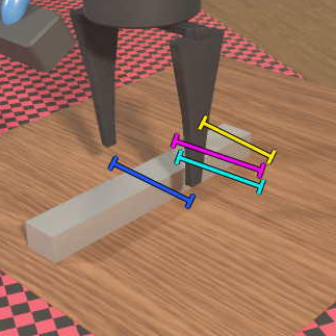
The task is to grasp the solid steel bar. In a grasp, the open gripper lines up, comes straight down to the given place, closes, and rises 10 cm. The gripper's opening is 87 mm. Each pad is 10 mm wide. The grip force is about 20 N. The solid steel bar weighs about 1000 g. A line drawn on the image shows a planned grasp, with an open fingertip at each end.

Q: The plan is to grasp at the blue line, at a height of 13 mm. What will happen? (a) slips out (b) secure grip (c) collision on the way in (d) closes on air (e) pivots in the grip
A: b
